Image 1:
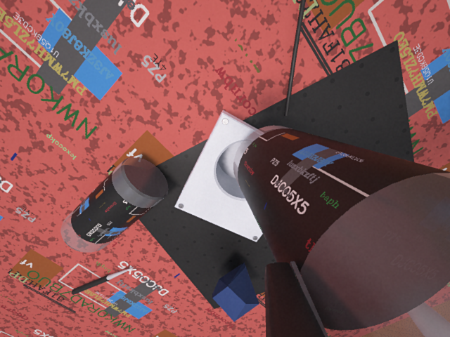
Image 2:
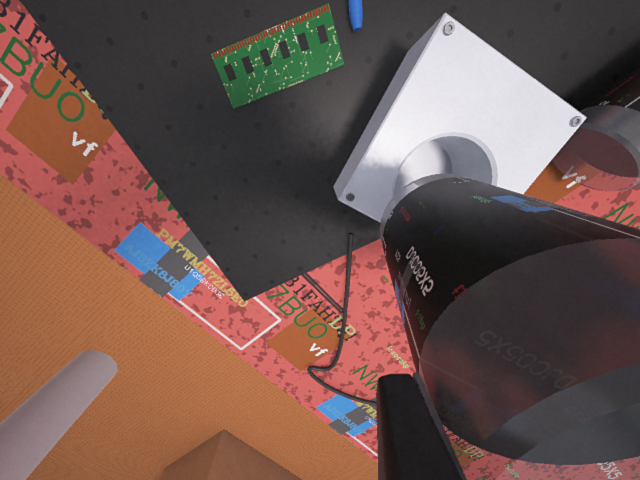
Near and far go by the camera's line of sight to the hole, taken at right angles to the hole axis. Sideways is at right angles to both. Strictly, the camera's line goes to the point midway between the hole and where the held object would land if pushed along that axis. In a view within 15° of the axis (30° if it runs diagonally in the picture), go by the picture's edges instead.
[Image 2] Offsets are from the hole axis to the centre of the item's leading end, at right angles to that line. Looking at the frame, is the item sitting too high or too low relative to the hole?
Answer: Too low

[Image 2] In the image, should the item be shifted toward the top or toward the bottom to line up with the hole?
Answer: Toward the top

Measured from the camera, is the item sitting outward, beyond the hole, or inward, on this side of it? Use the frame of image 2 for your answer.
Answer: Inward

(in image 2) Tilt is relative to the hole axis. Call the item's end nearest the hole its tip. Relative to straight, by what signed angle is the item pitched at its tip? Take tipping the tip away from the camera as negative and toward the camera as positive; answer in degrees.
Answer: -7°

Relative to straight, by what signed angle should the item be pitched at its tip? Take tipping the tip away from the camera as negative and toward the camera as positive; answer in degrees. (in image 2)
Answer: +7°

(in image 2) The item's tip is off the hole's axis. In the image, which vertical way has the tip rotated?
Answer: Up

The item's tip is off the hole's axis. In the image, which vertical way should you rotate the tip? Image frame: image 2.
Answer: Down

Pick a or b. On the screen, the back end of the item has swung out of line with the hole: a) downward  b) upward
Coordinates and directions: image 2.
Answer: a
